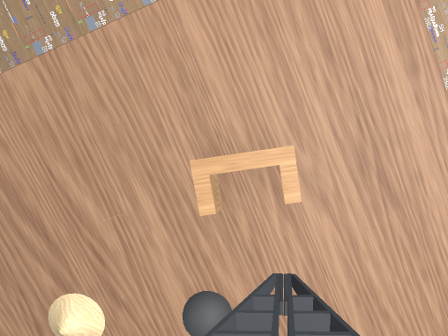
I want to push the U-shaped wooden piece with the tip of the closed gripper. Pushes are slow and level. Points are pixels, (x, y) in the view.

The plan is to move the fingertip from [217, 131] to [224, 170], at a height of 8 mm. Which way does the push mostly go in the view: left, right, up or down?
down

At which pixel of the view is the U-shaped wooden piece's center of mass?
[246, 172]

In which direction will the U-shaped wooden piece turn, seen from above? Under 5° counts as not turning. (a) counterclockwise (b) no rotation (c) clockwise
a
